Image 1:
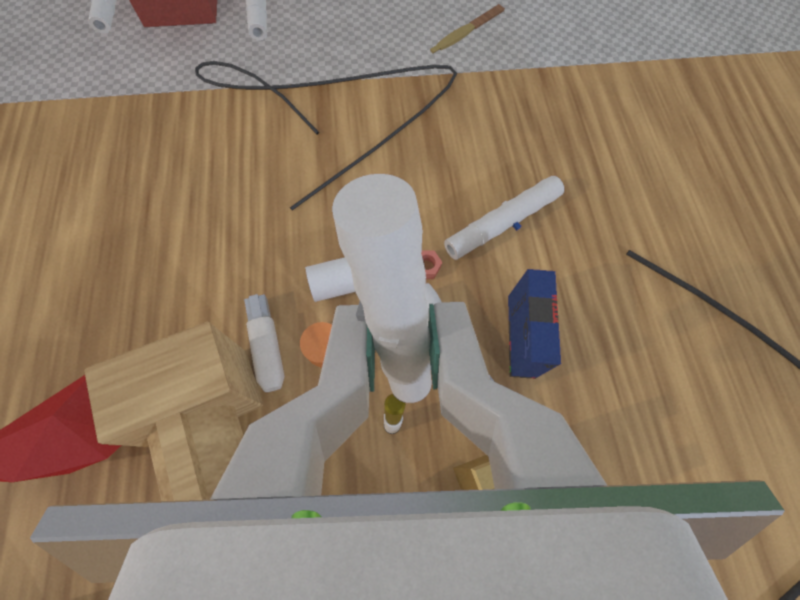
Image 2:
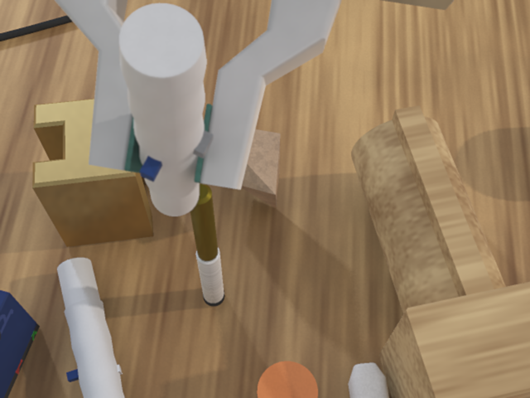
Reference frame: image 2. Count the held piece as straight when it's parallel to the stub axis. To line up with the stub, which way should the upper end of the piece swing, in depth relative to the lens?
Away from the lens
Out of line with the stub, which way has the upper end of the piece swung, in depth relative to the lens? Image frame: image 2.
Toward the lens
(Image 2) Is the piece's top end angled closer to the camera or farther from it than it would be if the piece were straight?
It's angled closer to the camera.
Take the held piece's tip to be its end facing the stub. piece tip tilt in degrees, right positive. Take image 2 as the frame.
-2
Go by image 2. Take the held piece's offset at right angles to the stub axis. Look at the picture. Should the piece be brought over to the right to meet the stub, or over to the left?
right
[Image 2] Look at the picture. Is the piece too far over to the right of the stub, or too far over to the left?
left
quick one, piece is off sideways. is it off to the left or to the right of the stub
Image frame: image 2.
to the left
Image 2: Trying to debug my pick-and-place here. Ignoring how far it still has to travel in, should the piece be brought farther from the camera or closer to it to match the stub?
Farther
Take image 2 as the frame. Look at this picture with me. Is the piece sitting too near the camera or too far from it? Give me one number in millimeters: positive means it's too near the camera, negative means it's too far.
+4 mm
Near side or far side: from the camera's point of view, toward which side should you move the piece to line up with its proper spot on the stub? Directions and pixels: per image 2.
Far side
